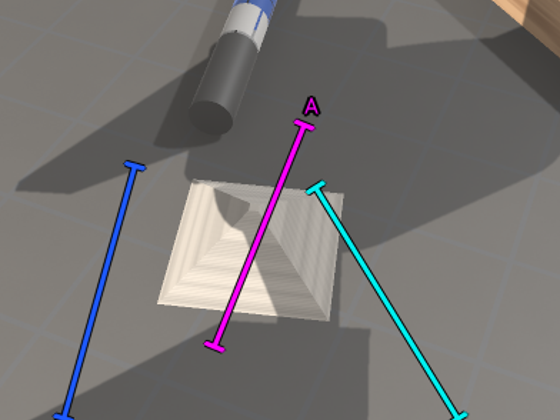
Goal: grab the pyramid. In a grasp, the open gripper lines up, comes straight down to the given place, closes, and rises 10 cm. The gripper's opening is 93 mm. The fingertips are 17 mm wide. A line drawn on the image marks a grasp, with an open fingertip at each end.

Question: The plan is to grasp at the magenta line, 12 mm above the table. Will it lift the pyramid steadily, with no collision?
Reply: No.
